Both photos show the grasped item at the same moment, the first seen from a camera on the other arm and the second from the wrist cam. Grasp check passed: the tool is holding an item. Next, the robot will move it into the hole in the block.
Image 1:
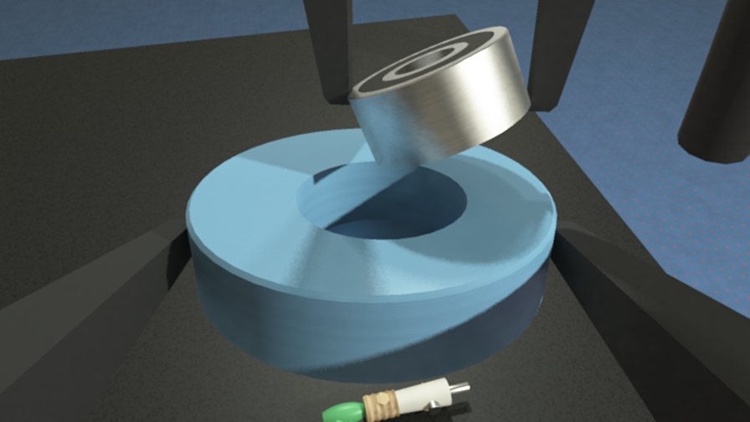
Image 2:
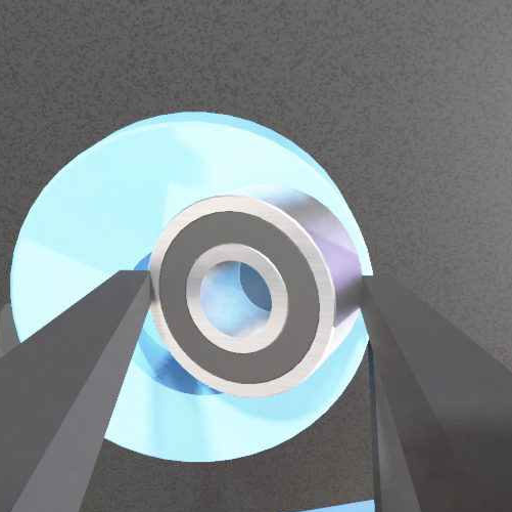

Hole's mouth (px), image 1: (380, 195)
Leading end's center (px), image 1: (450, 129)
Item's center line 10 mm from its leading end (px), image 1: (434, 89)
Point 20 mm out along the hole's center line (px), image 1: (382, 107)
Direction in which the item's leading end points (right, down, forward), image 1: [0.39, 0.85, 0.34]
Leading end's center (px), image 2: (271, 277)
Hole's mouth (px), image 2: (202, 319)
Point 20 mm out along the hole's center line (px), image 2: (193, 360)
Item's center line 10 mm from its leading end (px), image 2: (250, 290)
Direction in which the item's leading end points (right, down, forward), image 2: [0.42, -0.21, 0.88]
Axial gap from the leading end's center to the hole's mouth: 10.7 mm
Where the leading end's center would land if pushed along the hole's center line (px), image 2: (270, 260)
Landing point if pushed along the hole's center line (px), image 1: (447, 171)
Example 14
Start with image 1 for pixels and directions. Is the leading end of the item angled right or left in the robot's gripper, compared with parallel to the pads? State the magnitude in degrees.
Right, 24 degrees
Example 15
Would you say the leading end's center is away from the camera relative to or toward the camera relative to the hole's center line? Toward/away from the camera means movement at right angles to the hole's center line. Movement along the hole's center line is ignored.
Away
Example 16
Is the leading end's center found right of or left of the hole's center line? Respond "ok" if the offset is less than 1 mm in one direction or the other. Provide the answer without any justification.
Right
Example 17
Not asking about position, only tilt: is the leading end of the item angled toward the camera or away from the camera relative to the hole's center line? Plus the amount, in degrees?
Toward, 4 degrees
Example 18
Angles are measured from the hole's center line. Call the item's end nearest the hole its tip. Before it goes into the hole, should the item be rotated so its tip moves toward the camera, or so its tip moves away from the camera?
It should be rotated so its tip moves away from the camera.
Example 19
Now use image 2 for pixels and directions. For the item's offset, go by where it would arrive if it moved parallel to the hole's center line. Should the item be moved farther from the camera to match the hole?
Yes
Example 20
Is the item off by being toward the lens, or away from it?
Toward the lens, 15.2 mm.
